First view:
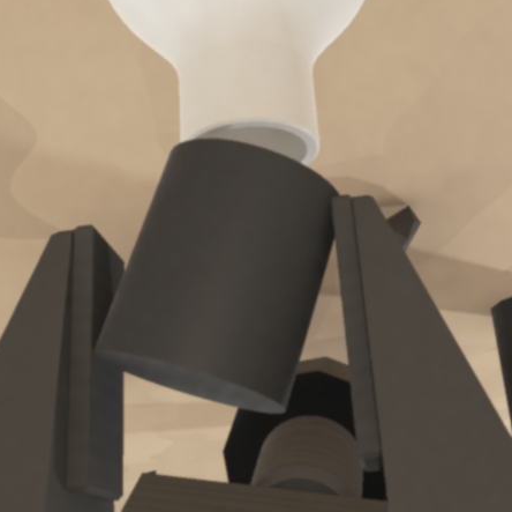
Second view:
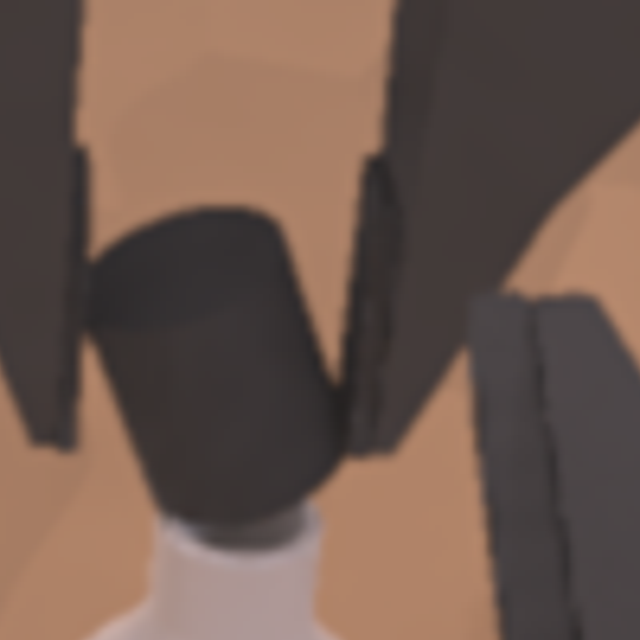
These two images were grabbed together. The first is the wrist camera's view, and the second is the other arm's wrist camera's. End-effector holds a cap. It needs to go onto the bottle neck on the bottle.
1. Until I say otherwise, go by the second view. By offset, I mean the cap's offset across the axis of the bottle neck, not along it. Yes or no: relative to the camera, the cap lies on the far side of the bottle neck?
Yes

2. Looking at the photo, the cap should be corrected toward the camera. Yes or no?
Yes

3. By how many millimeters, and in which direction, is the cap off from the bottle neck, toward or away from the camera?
2 mm away from the camera

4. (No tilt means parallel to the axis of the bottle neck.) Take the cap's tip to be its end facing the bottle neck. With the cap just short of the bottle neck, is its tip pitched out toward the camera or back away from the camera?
Back away from the camera

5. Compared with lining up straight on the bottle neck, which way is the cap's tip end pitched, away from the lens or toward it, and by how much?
Away from the lens, 3.7°

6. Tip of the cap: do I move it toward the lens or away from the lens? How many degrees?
Toward the lens, 3.7°

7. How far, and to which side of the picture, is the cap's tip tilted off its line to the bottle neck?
20.6° to the right

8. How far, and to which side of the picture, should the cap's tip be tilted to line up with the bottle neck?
20.6° to the left

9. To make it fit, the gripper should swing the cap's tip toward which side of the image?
Left
